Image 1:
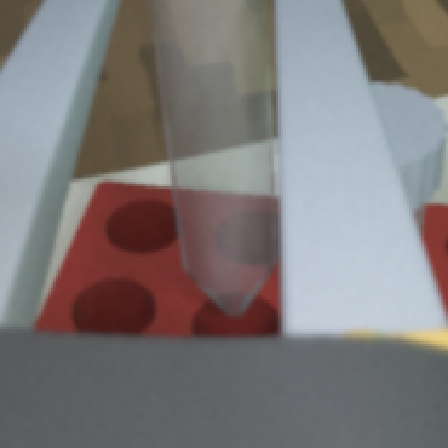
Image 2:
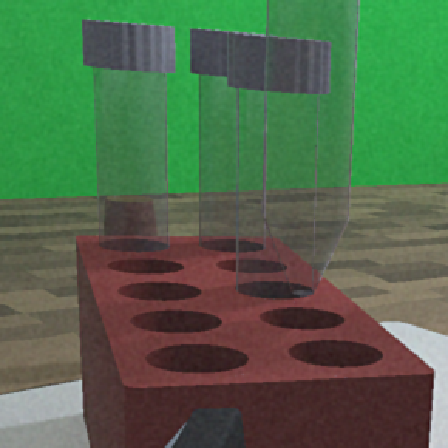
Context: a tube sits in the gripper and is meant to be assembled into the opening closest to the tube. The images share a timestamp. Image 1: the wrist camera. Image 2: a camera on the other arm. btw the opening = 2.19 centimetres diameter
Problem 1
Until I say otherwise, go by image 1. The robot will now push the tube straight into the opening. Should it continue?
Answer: Yes. It's lined up and straight, so guide it straight in.
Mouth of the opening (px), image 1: (236, 324)
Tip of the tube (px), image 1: (234, 308)
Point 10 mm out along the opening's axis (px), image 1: (233, 299)
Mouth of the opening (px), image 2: (302, 318)
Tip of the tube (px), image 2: (302, 293)
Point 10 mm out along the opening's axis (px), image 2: (303, 280)
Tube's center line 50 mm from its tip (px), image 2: (310, 88)
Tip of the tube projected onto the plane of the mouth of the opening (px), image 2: (302, 318)
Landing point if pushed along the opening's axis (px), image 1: (236, 324)
